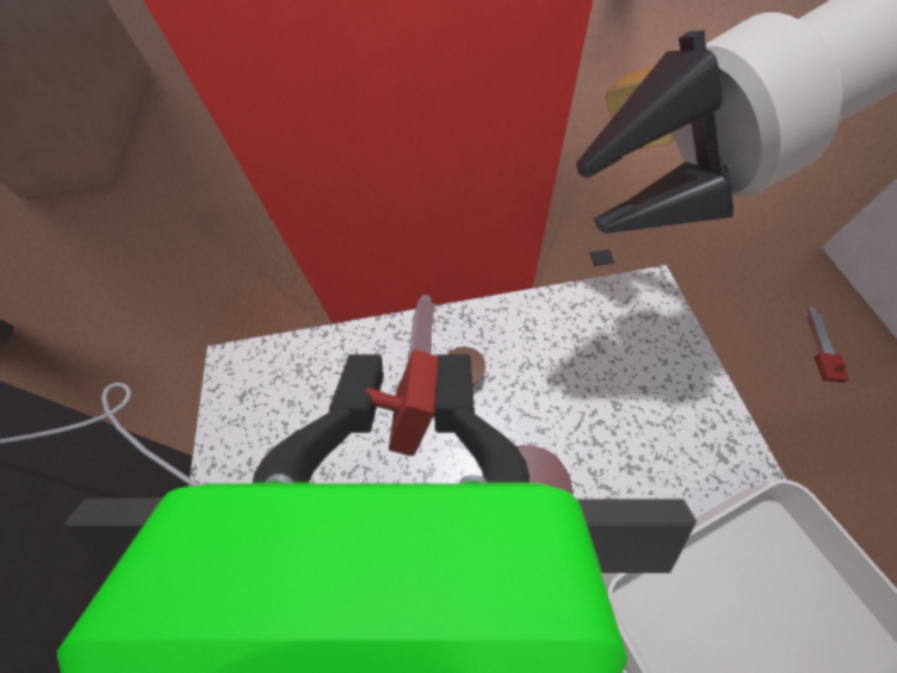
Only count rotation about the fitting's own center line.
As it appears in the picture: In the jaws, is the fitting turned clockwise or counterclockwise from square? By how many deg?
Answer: clockwise, 21°
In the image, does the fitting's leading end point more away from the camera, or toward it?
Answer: away
